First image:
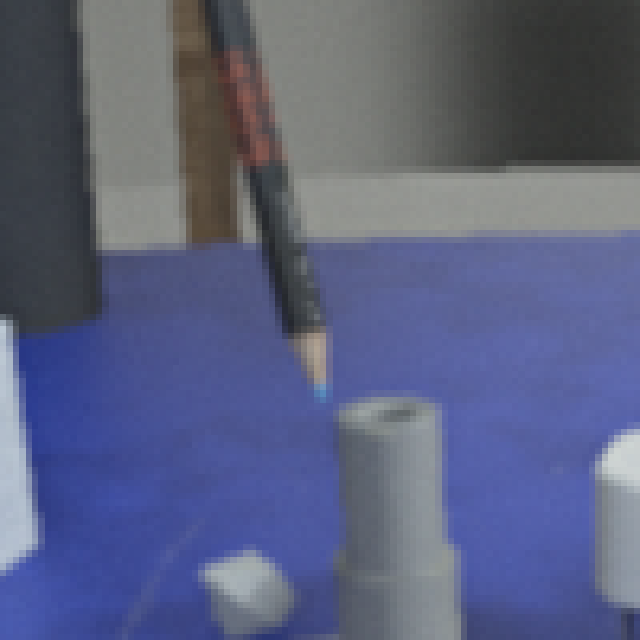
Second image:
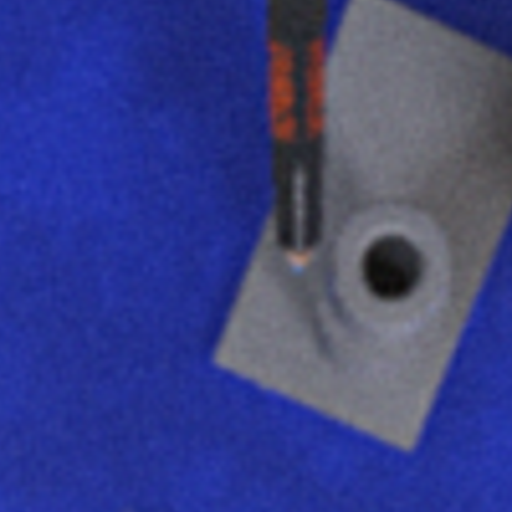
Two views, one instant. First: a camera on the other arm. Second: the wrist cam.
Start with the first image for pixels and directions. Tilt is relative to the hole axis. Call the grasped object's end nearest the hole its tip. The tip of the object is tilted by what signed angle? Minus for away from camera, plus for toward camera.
+14°

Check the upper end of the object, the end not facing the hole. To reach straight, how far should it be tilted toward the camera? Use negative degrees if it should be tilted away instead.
14°

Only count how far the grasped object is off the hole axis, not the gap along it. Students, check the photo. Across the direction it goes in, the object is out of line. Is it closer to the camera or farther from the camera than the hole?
Closer

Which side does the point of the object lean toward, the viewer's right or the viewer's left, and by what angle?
The viewer's right, 11°

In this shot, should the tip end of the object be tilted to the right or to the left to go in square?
It should be tilted to the left.

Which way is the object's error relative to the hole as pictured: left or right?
Left
